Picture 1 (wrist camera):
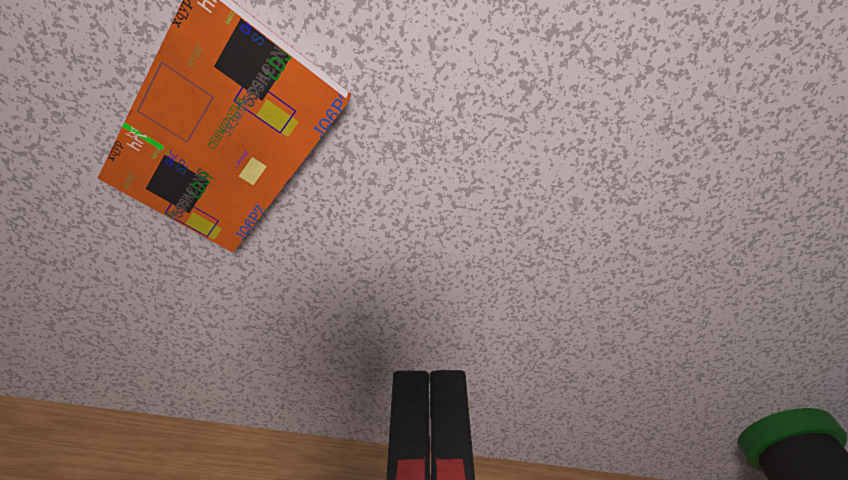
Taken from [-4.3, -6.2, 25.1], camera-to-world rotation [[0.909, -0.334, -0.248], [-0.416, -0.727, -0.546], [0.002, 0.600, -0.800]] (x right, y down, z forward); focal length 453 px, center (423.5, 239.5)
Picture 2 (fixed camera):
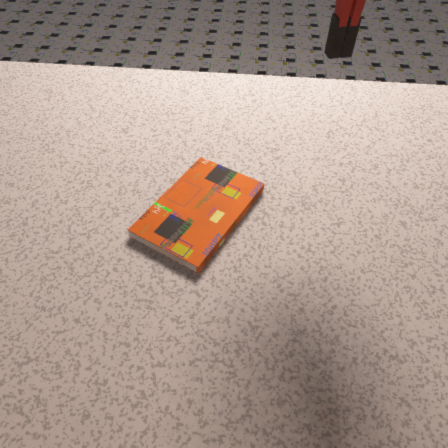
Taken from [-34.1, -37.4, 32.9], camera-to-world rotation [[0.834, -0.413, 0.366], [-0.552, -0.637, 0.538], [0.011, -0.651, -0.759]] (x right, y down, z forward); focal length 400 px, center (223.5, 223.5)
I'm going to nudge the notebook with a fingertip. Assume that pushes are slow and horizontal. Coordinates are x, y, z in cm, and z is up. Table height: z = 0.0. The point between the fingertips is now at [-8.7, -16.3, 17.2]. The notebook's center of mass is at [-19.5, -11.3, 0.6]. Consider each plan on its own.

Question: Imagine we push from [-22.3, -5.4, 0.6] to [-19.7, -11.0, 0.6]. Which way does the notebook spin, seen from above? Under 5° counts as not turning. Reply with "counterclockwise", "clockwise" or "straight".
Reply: straight

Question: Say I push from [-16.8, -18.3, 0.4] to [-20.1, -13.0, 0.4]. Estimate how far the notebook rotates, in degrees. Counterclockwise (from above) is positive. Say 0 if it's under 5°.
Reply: -17

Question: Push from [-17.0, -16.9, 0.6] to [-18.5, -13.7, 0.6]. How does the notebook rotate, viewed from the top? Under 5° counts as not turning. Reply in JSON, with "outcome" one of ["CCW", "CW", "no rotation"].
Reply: {"outcome": "no rotation"}

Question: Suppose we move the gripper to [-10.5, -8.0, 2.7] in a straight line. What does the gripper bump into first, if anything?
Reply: Nothing

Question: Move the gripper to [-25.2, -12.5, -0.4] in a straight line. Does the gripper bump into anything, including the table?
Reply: Yes.

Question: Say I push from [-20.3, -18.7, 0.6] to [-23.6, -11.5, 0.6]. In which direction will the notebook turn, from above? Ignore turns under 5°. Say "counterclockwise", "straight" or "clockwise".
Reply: clockwise

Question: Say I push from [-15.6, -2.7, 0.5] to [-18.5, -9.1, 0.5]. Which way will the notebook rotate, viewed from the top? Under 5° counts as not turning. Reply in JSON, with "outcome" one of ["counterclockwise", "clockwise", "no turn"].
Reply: {"outcome": "clockwise"}

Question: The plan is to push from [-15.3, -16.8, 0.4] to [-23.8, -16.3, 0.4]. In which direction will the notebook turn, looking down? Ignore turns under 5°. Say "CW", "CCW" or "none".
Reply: CW

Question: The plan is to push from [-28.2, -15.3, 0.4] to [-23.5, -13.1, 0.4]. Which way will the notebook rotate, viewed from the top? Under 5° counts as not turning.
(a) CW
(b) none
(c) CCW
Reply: b

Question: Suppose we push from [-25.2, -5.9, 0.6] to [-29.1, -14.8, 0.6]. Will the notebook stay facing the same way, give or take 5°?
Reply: No.
